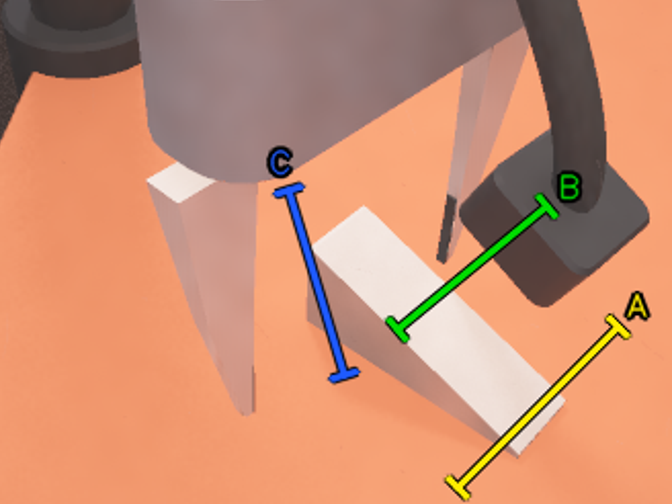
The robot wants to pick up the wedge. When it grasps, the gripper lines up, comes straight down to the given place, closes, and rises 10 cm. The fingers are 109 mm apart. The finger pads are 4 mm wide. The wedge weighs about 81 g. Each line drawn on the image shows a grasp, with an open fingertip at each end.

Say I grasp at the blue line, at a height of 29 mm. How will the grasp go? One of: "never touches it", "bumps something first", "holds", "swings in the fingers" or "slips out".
slips out
